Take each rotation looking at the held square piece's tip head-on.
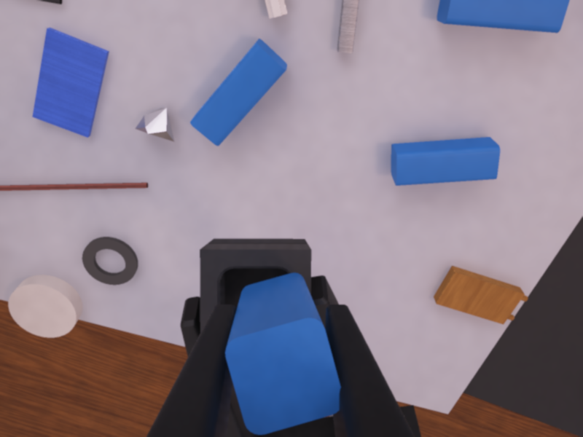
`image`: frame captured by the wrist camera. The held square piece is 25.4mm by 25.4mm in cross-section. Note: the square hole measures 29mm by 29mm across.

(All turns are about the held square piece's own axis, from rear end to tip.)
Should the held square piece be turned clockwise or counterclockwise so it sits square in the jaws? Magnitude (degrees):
counterclockwise, 15°
